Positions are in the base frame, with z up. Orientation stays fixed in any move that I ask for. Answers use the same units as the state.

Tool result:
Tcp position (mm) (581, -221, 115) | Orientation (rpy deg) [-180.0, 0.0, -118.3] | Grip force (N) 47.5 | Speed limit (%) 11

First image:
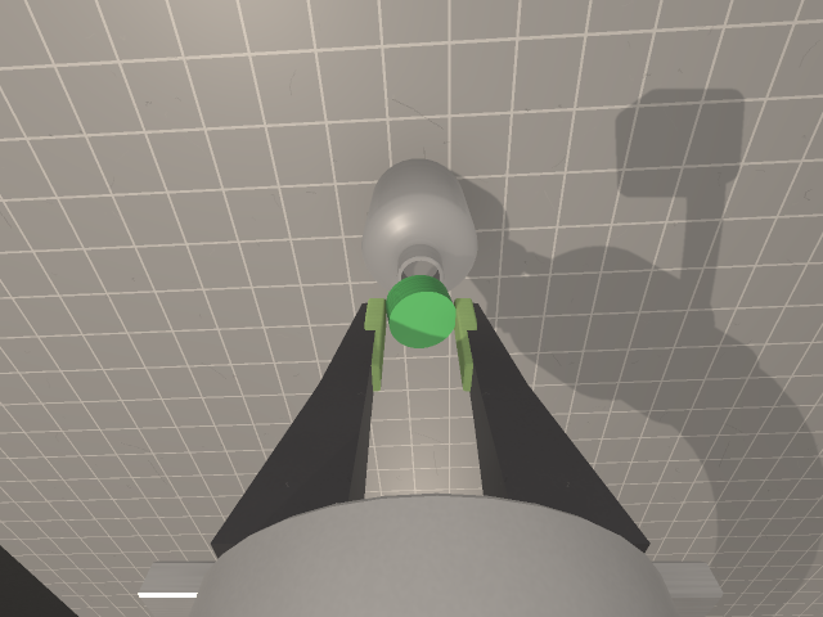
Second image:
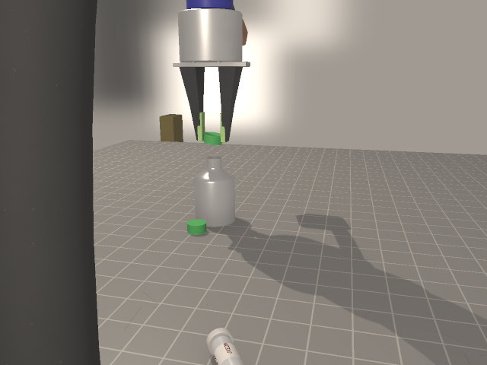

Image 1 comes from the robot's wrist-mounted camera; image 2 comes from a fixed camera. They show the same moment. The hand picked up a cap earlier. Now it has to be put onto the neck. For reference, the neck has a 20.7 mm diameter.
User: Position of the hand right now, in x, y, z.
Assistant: (581, -221, 115)
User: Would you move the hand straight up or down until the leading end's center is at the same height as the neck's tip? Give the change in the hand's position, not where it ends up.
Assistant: (0, 0, -20)
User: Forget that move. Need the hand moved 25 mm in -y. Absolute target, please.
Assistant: (581, -246, 115)
